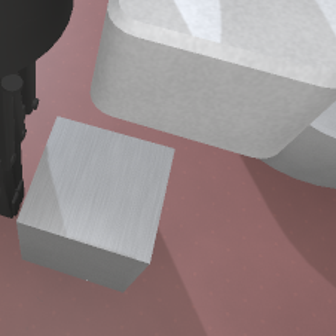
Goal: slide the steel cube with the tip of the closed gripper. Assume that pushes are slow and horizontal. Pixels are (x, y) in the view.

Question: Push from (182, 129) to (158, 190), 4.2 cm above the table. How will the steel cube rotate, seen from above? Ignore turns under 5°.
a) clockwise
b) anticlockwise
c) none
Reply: a
